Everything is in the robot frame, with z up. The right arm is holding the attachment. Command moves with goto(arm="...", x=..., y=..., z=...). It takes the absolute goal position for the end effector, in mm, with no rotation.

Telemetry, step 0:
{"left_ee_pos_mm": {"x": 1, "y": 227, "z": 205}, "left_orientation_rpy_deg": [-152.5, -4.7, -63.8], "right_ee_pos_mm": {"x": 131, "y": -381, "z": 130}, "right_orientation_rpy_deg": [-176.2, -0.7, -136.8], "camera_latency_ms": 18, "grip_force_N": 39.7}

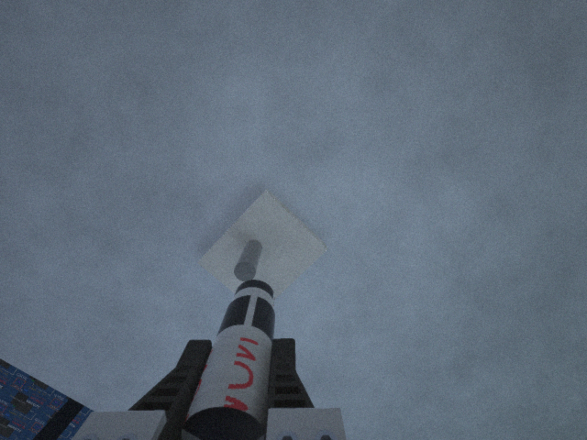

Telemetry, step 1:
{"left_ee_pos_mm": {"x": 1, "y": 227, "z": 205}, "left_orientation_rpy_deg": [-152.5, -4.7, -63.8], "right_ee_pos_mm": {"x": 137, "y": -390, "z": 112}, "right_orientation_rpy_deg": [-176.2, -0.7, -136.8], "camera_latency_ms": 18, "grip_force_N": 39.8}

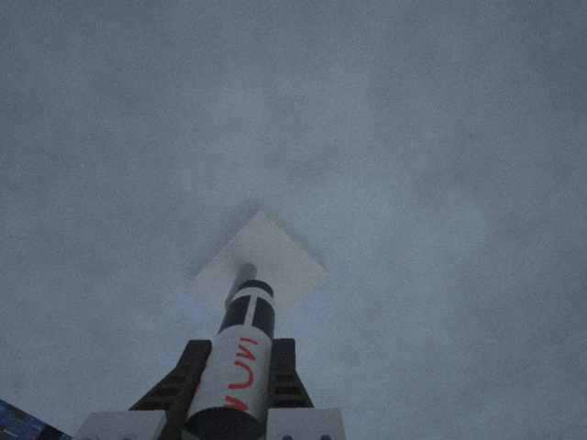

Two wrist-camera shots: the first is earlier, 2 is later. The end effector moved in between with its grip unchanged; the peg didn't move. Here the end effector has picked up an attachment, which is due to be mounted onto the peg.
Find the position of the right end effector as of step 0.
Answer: {"x": 131, "y": -381, "z": 130}
